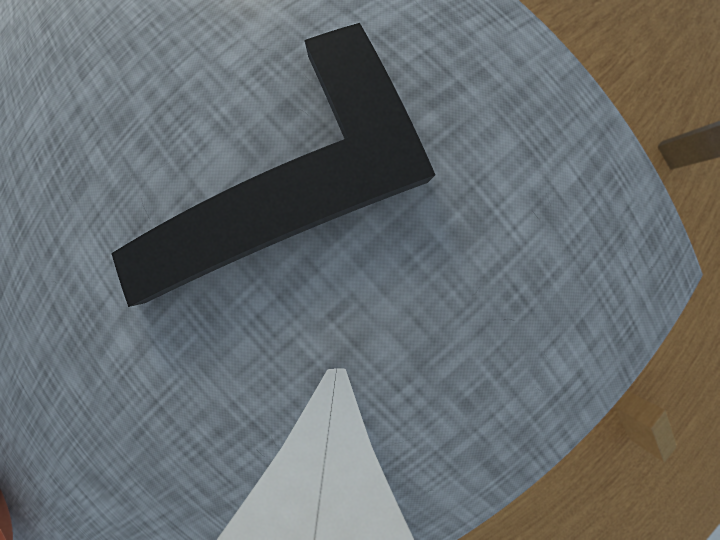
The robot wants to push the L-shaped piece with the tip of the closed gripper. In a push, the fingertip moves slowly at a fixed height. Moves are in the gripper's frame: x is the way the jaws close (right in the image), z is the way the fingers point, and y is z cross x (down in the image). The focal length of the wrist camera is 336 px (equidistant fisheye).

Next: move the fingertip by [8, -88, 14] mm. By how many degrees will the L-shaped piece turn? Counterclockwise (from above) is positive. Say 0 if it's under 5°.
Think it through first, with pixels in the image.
The push goes from [337, 372] to [348, 162].
In the image, it goes mostly up.
The center of mass is at [282, 176].
The push's line passes right of the center of mass.
Pushing up, right of the center of mass, turns it counterclockwise.
Answer: 14
